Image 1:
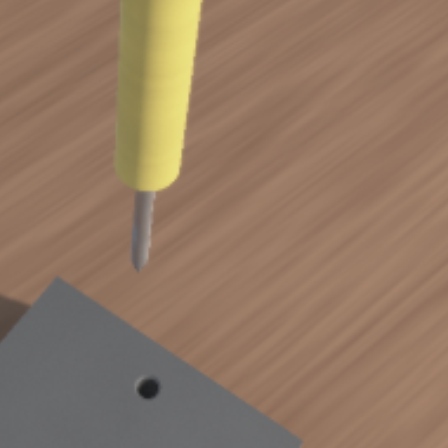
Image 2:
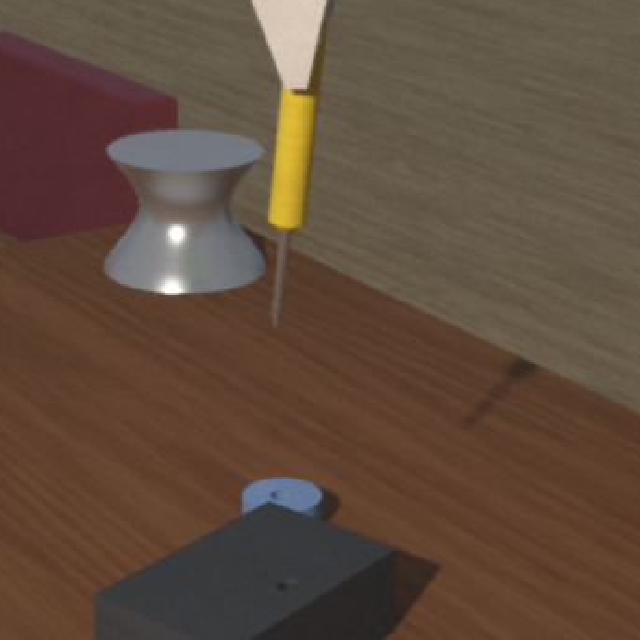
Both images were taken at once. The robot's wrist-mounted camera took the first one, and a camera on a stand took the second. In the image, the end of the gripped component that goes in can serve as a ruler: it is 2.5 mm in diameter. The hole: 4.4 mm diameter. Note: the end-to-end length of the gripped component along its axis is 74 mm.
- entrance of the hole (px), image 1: (147, 387)
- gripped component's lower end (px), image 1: (138, 271)
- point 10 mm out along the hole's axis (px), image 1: (146, 370)
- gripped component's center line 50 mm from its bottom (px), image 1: (158, 32)
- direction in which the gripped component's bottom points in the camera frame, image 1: [-0.10, 0.59, 0.80]
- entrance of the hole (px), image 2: (288, 585)
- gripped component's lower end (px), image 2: (275, 329)
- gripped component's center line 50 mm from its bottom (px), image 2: (297, 119)
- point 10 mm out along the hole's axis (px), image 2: (289, 546)
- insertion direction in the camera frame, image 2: [-0.04, 0.96, 0.29]
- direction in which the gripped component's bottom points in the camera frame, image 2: [-0.12, 0.93, 0.36]
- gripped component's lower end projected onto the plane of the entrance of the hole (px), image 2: (271, 584)
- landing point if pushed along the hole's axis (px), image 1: (147, 407)
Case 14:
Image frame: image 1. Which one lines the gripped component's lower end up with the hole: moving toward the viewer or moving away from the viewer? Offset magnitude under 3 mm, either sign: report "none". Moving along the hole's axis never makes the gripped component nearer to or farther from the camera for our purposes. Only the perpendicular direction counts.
away
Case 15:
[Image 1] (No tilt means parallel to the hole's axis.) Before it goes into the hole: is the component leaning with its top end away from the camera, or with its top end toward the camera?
away
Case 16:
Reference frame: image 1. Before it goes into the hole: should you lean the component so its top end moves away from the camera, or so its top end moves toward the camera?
toward
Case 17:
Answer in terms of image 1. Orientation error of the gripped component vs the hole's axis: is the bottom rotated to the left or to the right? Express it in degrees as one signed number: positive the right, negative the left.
-4
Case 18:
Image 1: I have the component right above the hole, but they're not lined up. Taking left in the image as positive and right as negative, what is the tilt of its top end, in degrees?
-4°
